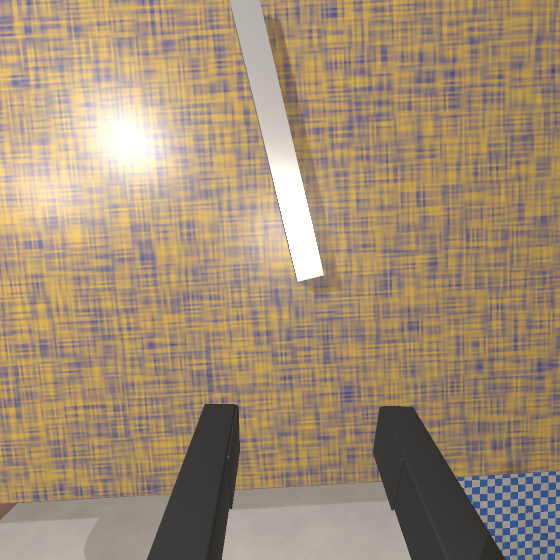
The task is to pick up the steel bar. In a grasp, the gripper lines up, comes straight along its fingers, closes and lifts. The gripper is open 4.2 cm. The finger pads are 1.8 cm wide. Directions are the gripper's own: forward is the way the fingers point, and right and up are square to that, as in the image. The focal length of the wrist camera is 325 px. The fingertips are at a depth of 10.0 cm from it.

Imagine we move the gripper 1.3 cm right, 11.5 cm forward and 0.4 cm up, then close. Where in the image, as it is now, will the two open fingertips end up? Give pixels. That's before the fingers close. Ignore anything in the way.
(280, 285) and (346, 286)

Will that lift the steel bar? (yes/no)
no

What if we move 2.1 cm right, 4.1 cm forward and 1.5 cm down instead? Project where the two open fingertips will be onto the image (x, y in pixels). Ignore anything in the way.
(299, 383) and (393, 384)

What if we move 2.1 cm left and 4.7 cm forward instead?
(205, 345) and (299, 347)
